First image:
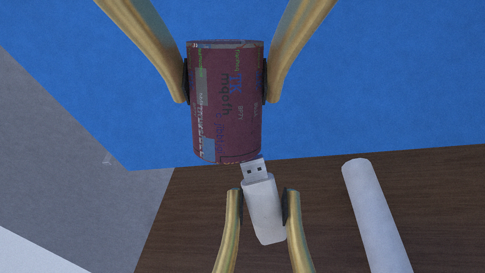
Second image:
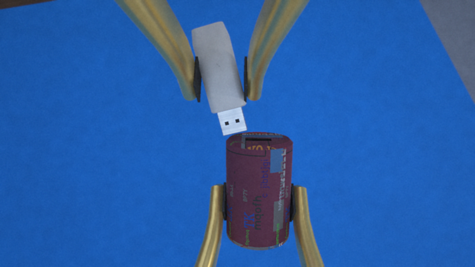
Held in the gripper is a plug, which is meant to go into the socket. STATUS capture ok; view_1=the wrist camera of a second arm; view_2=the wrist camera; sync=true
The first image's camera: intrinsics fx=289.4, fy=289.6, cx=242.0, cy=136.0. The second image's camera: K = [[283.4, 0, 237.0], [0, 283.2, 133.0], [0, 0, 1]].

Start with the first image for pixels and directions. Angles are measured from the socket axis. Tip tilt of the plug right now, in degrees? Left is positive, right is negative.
+15°
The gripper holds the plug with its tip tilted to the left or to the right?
The tip is tilted to the left.
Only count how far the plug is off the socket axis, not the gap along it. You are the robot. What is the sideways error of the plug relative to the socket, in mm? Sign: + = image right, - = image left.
+11.2 mm
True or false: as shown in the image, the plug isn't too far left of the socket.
True
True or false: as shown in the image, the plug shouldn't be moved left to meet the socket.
False
